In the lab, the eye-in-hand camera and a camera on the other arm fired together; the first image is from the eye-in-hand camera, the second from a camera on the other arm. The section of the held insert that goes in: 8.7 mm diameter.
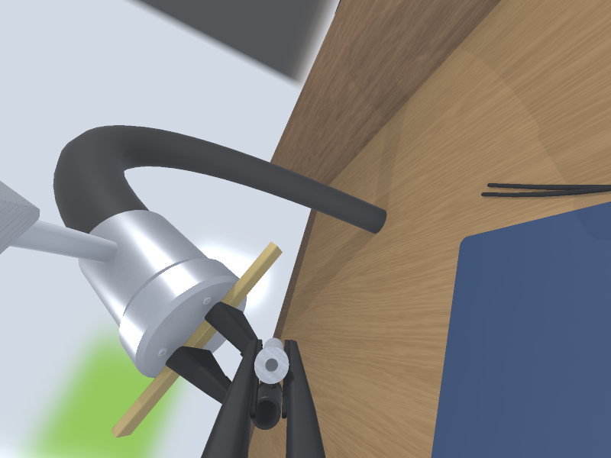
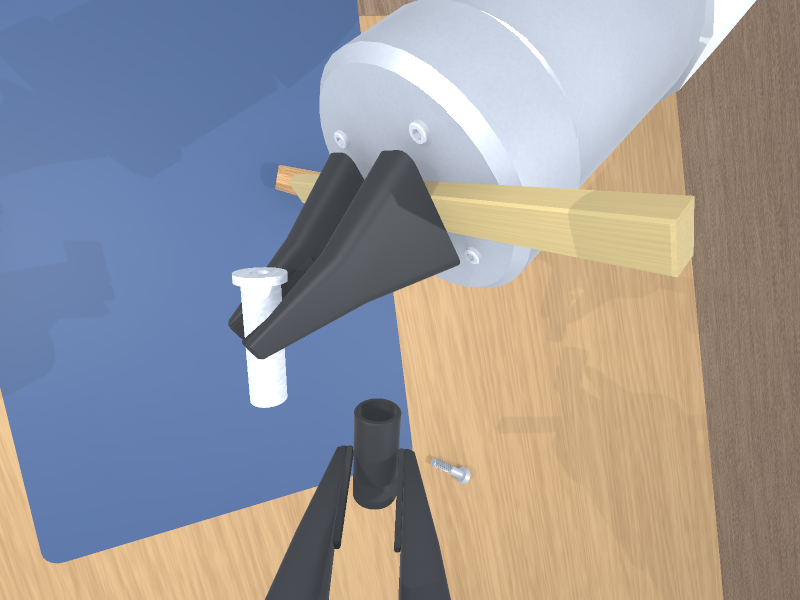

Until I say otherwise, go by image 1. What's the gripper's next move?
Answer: Move the held insert 3.6 mm left and 30.5 mm down in the image. Then push it straight in.
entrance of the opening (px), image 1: (265, 413)
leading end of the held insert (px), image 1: (273, 348)
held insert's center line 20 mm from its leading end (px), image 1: (272, 357)
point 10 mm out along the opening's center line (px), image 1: (263, 422)
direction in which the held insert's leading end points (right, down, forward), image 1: [-0.09, 0.21, 0.97]
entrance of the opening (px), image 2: (377, 410)
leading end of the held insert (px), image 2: (269, 398)
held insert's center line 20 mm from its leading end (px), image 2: (263, 321)
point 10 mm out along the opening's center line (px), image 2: (378, 380)
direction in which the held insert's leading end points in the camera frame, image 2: [-0.03, 0.96, 0.28]
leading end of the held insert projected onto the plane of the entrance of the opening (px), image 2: (271, 441)
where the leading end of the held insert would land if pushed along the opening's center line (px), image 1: (274, 343)

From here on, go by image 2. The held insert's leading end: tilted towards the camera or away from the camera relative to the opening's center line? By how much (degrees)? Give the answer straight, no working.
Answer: 2 degrees towards

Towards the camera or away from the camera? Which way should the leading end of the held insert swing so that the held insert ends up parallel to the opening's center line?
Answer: away
